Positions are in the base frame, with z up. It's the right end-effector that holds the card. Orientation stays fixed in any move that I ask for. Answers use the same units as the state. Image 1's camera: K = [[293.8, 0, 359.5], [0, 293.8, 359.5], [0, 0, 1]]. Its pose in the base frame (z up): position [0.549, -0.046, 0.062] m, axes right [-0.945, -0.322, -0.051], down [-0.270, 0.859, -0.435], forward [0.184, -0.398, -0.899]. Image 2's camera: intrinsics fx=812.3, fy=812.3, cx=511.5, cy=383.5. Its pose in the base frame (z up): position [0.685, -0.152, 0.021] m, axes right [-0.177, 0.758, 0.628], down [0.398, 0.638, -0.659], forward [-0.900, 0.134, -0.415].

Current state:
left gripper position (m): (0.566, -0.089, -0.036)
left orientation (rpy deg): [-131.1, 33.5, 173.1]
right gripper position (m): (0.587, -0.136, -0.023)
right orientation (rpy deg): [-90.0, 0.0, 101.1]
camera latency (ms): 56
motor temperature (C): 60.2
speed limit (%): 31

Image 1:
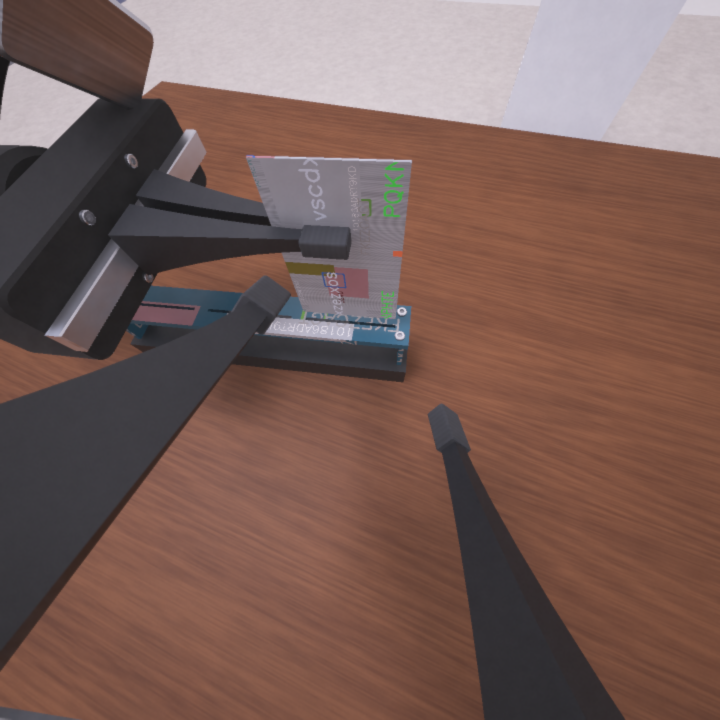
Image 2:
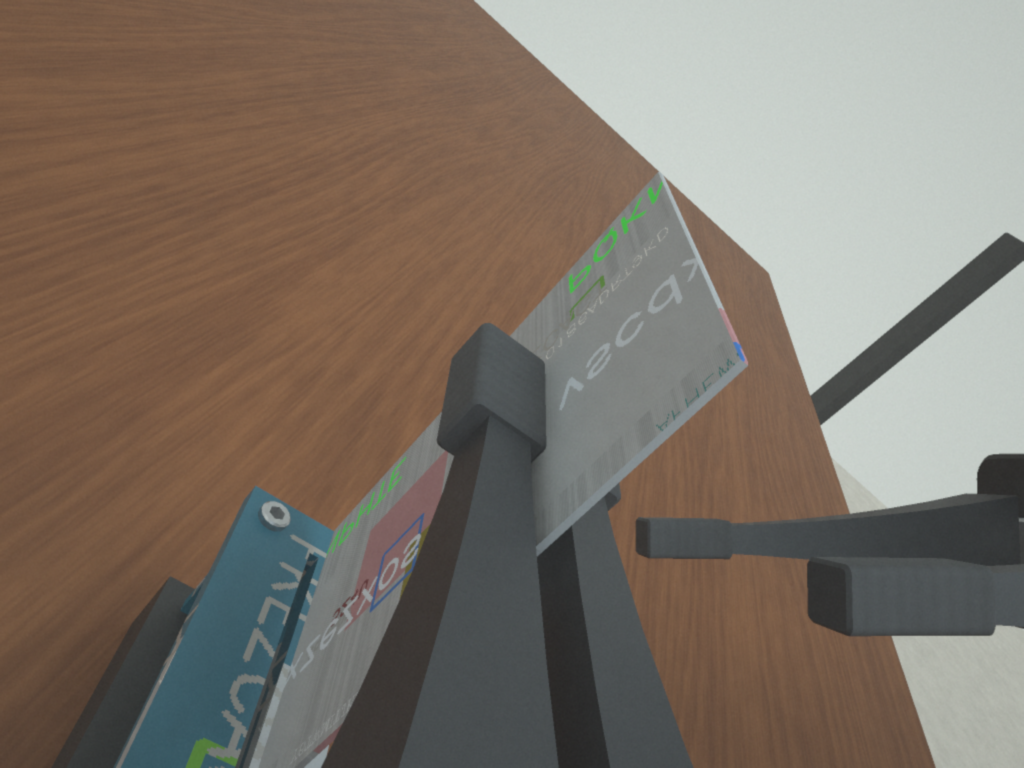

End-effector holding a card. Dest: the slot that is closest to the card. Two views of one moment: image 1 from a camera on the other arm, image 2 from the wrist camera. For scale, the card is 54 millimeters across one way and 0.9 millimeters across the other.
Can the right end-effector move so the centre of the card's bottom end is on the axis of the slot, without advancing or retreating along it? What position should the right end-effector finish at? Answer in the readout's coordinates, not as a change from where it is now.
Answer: (0.587, -0.136, -0.023)

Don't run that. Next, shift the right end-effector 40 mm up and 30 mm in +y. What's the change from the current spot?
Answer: (0.000, 0.030, 0.040)

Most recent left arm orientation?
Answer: [-131.1, 33.5, 173.1]
